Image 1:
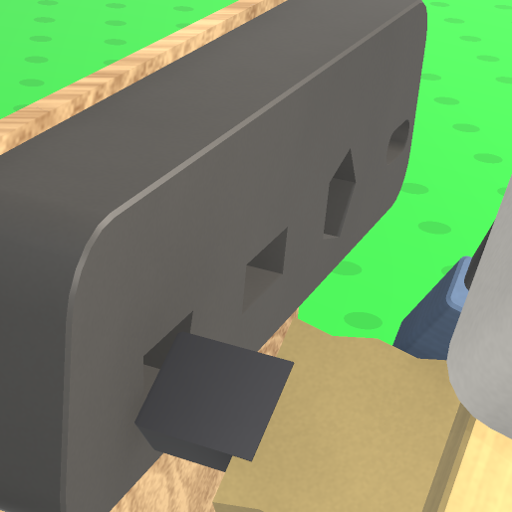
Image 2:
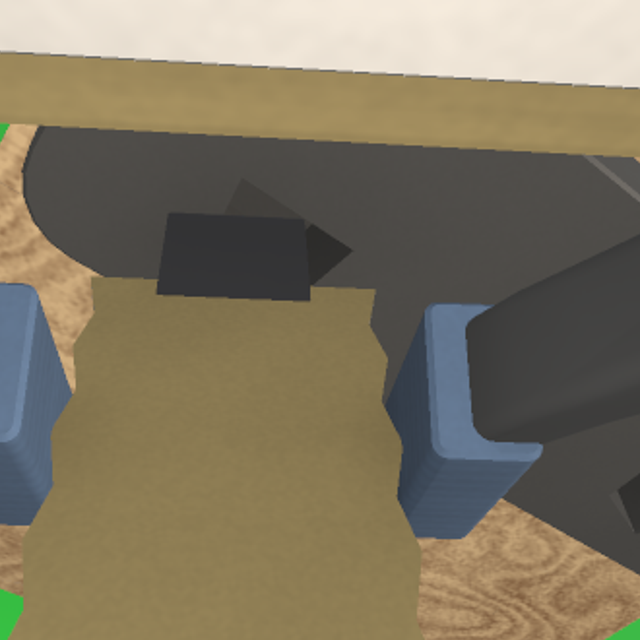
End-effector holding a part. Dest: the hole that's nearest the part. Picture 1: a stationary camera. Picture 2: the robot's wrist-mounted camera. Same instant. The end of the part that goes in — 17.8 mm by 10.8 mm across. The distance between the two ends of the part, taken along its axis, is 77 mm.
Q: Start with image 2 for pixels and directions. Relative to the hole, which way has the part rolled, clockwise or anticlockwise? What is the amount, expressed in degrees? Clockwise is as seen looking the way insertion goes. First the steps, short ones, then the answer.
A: Across its tip, its midline runs from (174, 247) to (296, 252)
Matched to the hole, that would run from (183, 218) to (284, 280)
So it's rolled about 32° anticlockwise
Answer: anticlockwise, 32 degrees
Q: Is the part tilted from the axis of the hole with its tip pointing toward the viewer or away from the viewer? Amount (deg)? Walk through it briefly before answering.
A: If it were straight, the part would be seen about 30° from end-on
It's seen about 30° from end-on
Its tail end leans 30 - 30 = 0°
Answer: 0 degrees
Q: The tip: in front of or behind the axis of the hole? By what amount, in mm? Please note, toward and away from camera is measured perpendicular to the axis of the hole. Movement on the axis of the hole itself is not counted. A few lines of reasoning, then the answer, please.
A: Image 2: tip at (235, 249), hole at (274, 246)
Image 1: tip at (162, 394), hole at (166, 364)
Let g be the gap along the axis, d the offset away from image 2's camera, and s the offset to the right in image 2
s ≈ -5.3 mm
In image 2 it looks 0.3 mm out along the axis: 0.5 g + 0.86 d + 0.04 s = 0.3
In image 1 it looks 0.6 mm out along the axis: 0.94 g + 0.32 d + 0.15 s = 0.6
Solving: g = 1.6 mm, d = -0.3 mm
Answer: in front, 0.3 mm
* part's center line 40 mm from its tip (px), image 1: (408, 467)
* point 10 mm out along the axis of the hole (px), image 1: (224, 380)
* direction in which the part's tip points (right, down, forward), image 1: [-0.88, -0.22, 0.41]
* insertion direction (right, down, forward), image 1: [-0.88, -0.22, 0.41]
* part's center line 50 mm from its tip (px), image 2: (225, 524)
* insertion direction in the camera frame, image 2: [-0.01, -0.68, 0.73]
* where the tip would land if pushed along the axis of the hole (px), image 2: (235, 244)
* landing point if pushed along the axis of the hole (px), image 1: (153, 391)
